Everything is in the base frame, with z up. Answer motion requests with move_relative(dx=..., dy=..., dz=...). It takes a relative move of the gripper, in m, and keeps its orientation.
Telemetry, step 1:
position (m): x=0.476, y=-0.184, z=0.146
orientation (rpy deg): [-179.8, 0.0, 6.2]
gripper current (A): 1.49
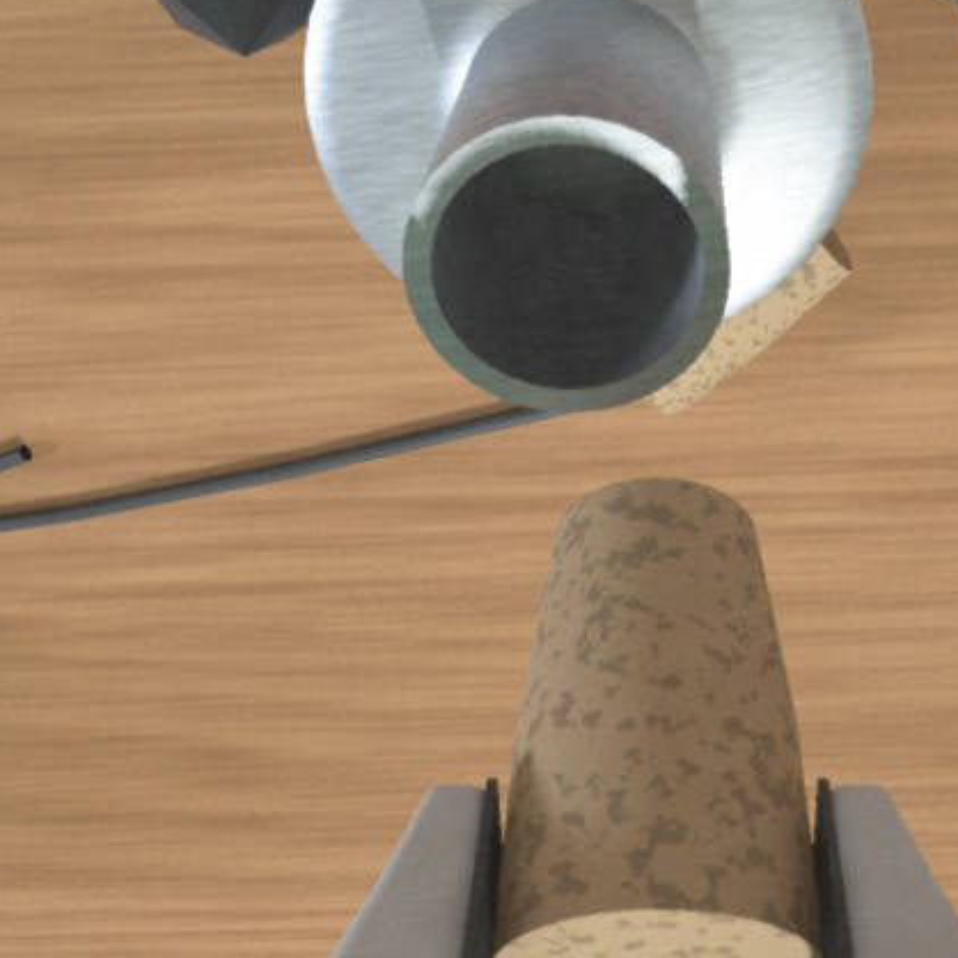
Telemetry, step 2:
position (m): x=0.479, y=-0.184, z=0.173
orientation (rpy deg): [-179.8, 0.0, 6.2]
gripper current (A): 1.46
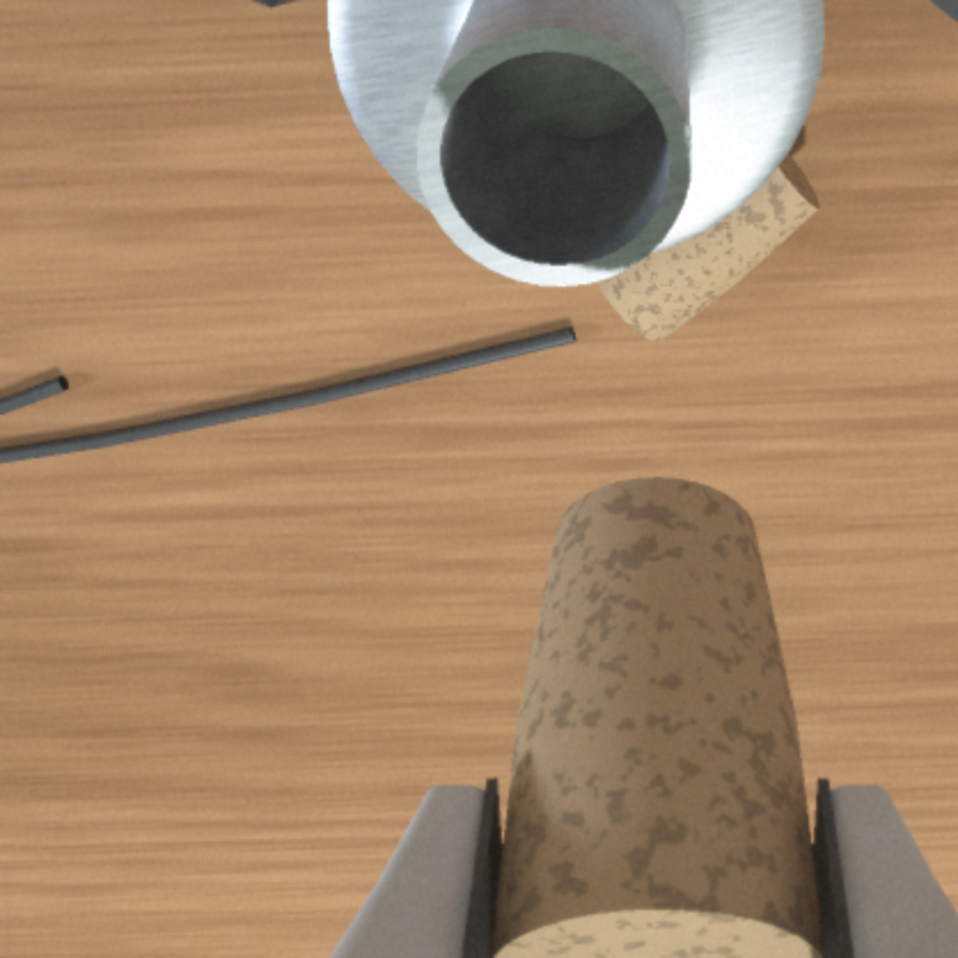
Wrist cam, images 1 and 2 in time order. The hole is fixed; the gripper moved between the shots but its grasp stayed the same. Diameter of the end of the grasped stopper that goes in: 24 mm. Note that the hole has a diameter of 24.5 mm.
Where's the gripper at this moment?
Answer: x=0.479, y=-0.184, z=0.173

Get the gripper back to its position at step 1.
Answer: move_relative(dx=-0.003, dy=0.000, dz=-0.027)
